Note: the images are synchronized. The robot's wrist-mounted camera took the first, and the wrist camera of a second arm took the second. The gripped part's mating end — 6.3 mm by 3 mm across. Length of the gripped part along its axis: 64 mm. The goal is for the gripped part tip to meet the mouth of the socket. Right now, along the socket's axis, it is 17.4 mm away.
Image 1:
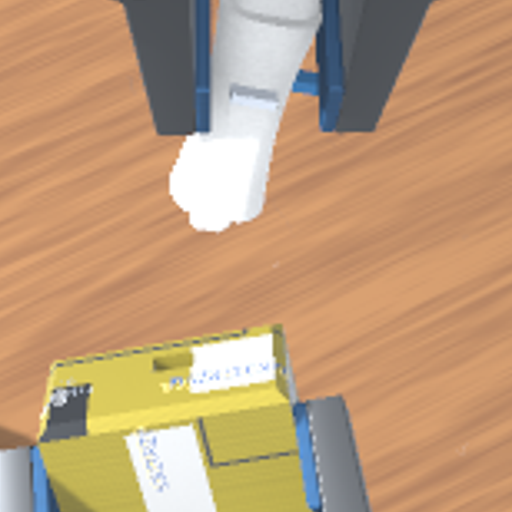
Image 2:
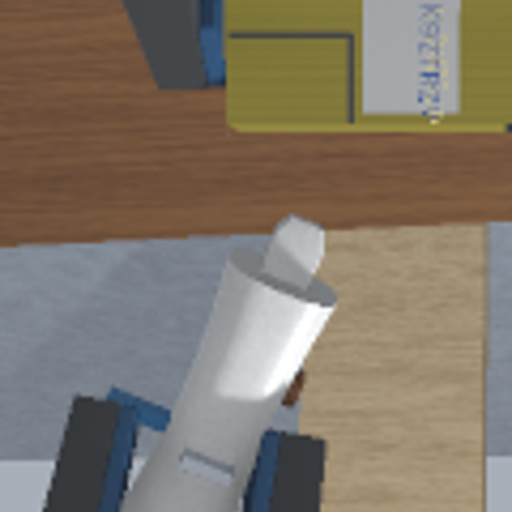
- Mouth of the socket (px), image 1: (173, 361)
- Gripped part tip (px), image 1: (206, 225)
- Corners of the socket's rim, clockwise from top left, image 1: (152, 358), (194, 351), (194, 365), (151, 372)
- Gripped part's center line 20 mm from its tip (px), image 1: (236, 124)
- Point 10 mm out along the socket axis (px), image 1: (159, 310)
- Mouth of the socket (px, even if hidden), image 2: (383, 106)
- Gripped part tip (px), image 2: (307, 221)
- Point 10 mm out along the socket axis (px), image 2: (382, 190)
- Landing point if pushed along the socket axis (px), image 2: (307, 83)
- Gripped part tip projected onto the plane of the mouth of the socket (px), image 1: (228, 315)
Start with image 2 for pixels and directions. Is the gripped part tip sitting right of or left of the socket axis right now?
Left
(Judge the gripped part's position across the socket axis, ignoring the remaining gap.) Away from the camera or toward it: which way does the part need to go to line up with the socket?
toward
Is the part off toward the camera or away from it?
away
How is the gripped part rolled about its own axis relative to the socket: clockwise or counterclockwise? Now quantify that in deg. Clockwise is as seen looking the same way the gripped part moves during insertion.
Unclear from this view: probably between 14.0° clockwise and 14.0° counterclockwise. I'd look again from closer, or from another side.
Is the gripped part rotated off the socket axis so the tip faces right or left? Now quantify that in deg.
23.4° right
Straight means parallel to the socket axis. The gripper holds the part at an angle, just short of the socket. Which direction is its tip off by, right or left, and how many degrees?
Right, 23.4 degrees
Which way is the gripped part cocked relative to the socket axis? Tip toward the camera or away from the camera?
Away
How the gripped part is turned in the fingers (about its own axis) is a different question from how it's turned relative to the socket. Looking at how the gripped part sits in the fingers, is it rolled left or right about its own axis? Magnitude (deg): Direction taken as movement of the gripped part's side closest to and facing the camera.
Unclear from this view: somewhere between 22.0° left and 6.0° right. I'd look again from closer, or from another side.
